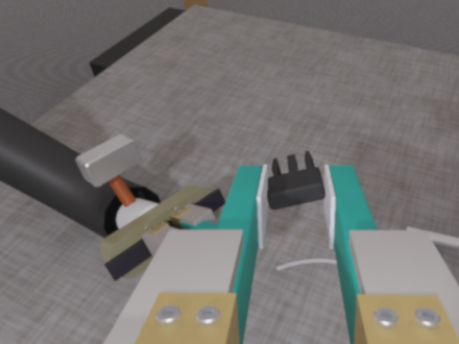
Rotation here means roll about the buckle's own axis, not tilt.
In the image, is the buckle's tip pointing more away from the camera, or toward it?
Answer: away

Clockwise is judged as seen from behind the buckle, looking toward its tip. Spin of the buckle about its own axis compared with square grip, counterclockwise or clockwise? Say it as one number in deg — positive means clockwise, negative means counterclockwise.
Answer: -12.3

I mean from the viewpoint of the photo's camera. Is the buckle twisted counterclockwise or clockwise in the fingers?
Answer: counterclockwise

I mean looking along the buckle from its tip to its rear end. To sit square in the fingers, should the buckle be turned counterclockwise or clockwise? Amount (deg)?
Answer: counterclockwise, 12.3°
